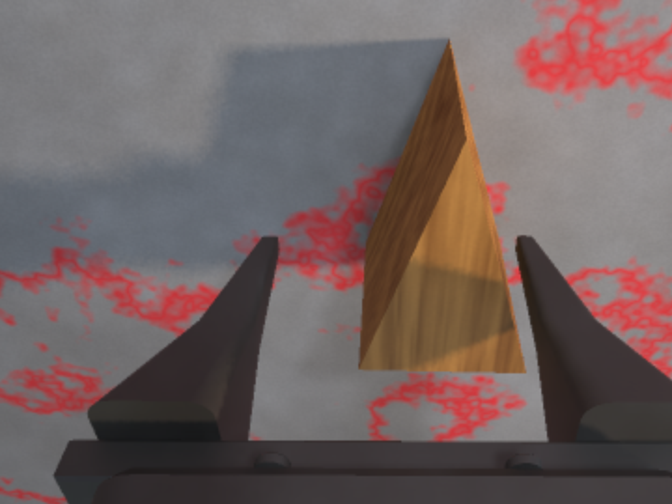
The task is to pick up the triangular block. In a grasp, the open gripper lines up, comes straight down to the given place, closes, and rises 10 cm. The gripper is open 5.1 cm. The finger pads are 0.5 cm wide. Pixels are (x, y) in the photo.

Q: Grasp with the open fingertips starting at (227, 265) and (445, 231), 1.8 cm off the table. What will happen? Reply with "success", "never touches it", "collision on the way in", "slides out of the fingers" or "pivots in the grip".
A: collision on the way in
